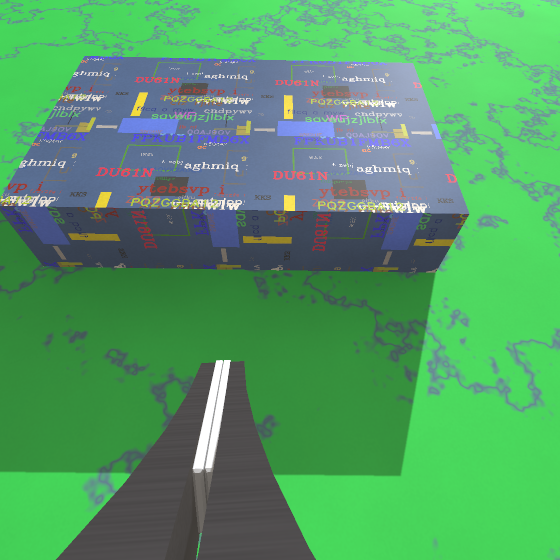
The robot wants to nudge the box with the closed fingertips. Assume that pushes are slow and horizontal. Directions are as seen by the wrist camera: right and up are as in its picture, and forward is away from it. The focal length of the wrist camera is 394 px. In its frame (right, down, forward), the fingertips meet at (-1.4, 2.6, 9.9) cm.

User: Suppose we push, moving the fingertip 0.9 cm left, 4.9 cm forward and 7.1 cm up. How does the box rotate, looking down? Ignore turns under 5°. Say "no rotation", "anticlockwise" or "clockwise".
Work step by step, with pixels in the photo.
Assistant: The push goes from (224, 382) to (218, 160).
In the photo, it goes mostly up.
The center of mass is at (245, 155). Projected to the push's height, it's at (244, 141).
The push's line passes left of the center of mass.
Pushing up, left of the center of mass, turns it clockwise.
Answer: clockwise
